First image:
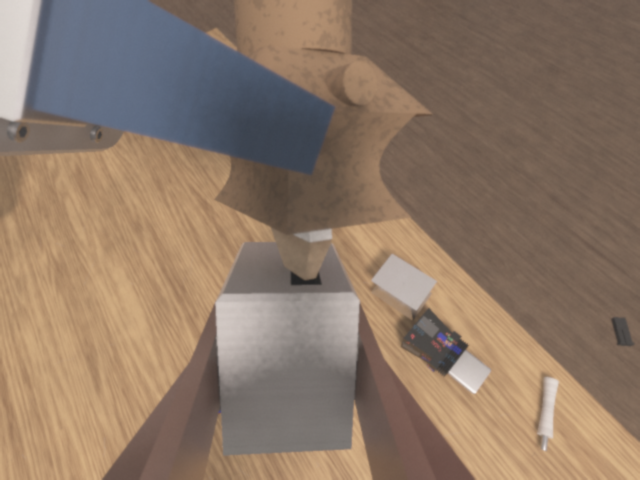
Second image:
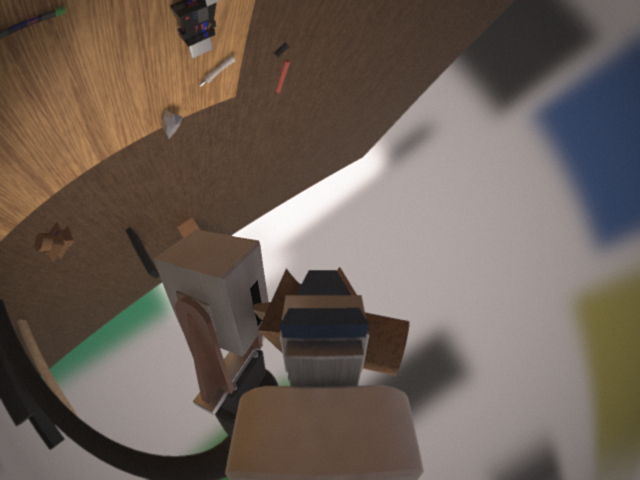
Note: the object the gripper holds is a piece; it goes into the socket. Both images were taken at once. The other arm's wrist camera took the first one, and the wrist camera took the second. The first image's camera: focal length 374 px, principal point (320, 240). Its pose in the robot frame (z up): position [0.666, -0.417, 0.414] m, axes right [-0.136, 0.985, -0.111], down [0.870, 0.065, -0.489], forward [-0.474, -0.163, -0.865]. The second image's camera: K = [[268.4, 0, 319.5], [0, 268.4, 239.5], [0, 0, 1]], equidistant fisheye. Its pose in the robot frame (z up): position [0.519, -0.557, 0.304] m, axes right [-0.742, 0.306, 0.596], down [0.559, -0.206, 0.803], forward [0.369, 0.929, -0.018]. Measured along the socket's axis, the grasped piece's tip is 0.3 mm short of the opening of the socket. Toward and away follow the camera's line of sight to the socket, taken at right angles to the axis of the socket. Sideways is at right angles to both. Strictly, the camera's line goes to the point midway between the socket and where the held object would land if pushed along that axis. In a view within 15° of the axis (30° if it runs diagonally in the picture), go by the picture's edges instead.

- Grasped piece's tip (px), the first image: (299, 271)
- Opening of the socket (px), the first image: (304, 268)
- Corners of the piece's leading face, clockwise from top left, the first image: (284, 266), (294, 264), (315, 277), (304, 280)
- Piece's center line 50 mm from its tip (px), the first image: (294, 94)
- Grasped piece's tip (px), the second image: (257, 311)
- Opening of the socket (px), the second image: (257, 304)
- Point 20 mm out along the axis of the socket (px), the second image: (289, 312)
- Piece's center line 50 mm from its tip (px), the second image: (342, 335)
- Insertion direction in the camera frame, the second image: [-0.95, -0.14, 0.28]
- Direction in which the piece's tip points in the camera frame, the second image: [-0.94, -0.16, 0.31]
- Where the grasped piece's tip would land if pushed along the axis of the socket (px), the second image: (257, 311)
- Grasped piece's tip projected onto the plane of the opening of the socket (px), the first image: (299, 272)
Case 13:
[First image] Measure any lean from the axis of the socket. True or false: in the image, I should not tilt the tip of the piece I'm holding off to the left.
False
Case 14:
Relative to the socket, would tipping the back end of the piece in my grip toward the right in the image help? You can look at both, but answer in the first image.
Yes
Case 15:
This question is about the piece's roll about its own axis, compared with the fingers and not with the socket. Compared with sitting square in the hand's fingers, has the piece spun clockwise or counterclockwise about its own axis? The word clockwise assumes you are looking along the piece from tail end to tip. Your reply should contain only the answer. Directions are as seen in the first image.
Counterclockwise
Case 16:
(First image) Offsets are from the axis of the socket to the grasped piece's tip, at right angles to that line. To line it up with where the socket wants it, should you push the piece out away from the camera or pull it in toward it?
Push out
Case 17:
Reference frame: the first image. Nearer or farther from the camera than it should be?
nearer
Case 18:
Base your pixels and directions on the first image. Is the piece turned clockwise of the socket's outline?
No.
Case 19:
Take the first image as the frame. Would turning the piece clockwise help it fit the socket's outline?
Yes.
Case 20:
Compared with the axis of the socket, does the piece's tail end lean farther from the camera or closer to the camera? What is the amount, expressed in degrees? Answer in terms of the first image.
0 deg
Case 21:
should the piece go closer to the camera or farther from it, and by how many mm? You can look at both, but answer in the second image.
closer to the camera, 2 mm
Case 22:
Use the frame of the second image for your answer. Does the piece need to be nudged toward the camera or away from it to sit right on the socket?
Toward it
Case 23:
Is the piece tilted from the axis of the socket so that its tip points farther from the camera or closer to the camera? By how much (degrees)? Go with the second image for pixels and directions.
Farther, 1 deg
